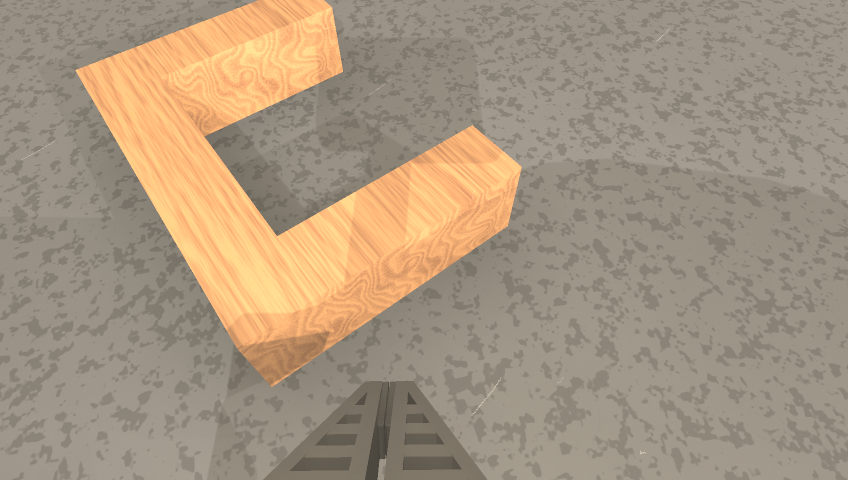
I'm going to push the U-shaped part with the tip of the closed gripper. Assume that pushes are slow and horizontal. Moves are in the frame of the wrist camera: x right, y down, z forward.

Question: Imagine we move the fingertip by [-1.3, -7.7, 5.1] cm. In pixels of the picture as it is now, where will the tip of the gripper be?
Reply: [366, 150]

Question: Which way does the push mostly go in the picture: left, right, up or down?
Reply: up

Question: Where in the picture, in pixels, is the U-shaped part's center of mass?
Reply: [262, 161]

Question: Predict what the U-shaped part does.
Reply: It slides, and turns counterclockwise by about 20° (seen from above).

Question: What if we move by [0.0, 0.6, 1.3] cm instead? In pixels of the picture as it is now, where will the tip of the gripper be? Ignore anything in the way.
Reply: [392, 403]

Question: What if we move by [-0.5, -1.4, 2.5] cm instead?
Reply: [381, 328]

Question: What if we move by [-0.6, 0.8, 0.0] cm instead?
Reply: [369, 424]
